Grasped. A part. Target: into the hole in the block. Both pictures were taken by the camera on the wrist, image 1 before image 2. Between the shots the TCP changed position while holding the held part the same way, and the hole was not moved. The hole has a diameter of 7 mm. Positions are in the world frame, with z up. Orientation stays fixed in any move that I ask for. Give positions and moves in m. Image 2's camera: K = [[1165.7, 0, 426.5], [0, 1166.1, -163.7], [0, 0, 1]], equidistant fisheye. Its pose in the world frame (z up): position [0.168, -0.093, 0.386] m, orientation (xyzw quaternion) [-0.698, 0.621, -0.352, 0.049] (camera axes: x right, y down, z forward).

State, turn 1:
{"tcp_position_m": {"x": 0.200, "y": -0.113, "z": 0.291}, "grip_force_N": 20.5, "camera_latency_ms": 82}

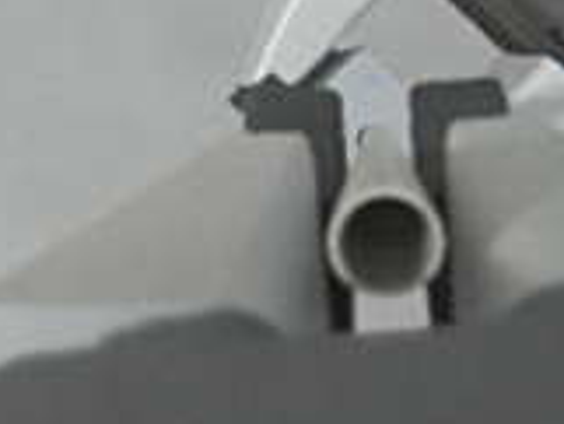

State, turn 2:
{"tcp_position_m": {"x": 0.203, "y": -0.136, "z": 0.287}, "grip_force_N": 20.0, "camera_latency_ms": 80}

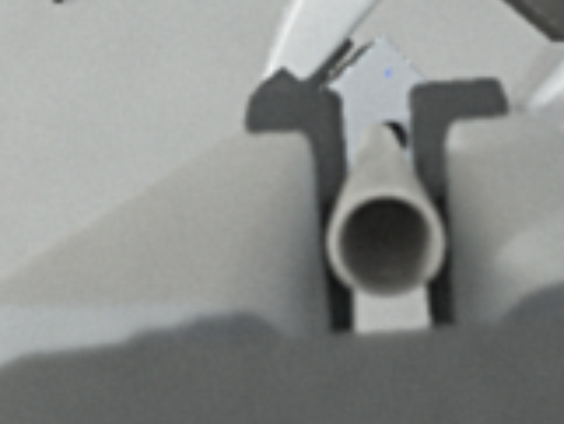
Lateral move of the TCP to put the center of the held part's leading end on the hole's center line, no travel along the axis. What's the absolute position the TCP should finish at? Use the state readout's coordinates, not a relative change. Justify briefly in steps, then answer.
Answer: Now at {"x": 0.203, "y": -0.136, "z": 0.287}
Move by {"x": 0.000, "y": -0.002, "z": 0.001}
x: 0.203 + 0.000 = 0.203
y: -0.136 - 0.002 = -0.138
z: 0.287 + 0.001 = 0.288
Answer: {"x": 0.203, "y": -0.138, "z": 0.288}

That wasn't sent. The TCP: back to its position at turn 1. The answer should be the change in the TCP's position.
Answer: {"x": -0.003, "y": 0.023, "z": 0.004}
